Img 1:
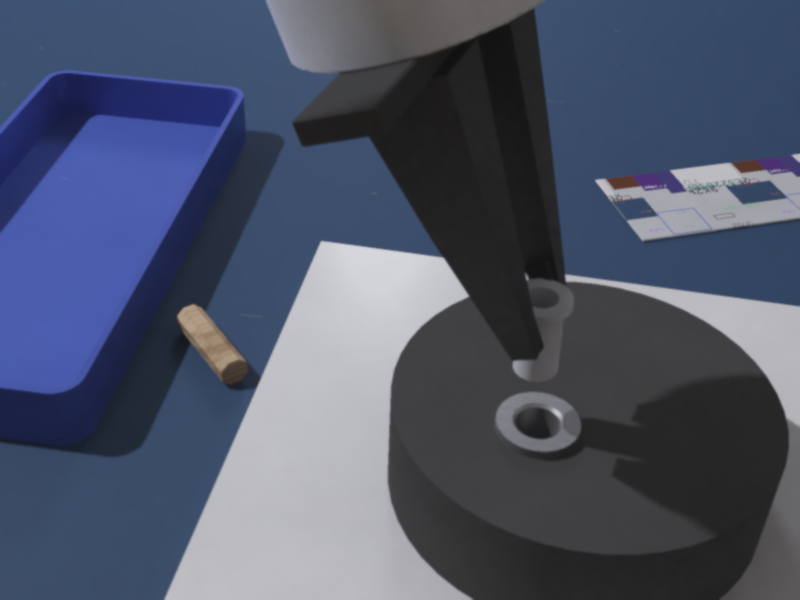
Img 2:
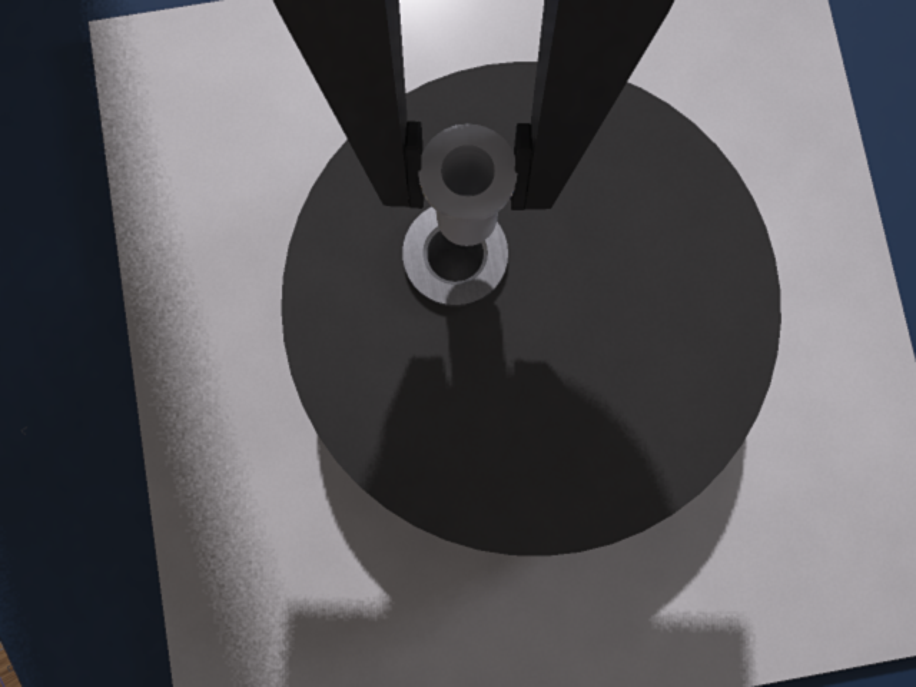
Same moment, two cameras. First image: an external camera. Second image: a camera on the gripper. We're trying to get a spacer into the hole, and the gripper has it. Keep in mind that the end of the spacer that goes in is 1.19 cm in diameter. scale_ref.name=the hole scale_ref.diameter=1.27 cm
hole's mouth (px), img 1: [538, 420]
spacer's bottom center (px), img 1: [535, 366]
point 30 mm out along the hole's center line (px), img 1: [551, 336]
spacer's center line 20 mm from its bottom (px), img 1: [541, 308]
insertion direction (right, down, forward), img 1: [-0.03, 0.79, 0.61]
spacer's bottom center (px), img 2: [466, 216]
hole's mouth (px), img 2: [455, 252]
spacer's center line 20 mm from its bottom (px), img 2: [467, 178]
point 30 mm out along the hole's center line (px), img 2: [456, 213]
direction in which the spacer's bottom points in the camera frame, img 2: [0.01, 0.14, 0.99]
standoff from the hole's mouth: 16.7 mm
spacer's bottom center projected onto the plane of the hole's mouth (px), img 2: [465, 238]
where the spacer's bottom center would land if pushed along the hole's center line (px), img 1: [528, 412]
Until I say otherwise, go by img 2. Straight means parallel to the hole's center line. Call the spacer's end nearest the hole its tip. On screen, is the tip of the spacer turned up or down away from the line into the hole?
down
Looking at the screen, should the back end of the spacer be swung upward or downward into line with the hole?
downward
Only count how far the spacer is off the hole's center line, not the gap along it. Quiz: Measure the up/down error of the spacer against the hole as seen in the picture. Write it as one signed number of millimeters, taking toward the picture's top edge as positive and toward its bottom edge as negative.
+3.3 mm
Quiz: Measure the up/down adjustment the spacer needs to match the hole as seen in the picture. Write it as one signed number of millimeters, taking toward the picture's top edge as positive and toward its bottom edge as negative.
-3.3 mm
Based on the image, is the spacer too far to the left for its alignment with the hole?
No
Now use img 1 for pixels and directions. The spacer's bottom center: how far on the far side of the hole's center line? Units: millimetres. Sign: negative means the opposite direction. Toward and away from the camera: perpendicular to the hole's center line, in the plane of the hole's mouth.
2.7
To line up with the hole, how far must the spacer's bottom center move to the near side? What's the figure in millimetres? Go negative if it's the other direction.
2.7
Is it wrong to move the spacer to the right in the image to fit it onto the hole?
No
